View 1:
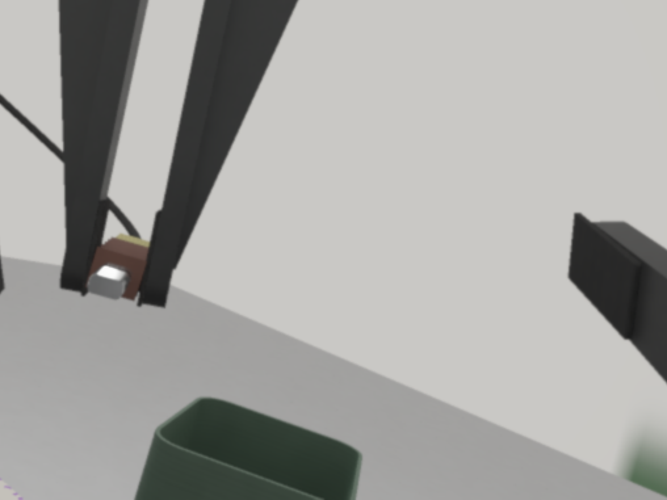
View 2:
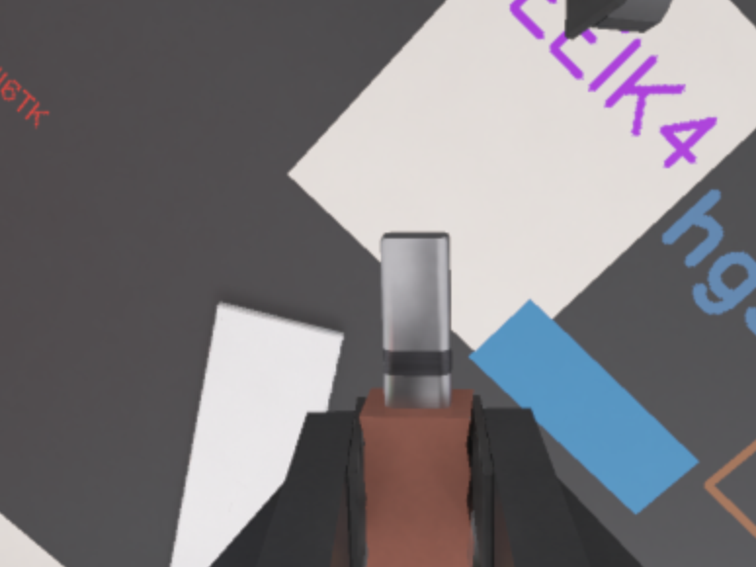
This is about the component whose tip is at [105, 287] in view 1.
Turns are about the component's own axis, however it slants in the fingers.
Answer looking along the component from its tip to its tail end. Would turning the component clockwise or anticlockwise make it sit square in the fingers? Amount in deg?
Anticlockwise, 5 degrees
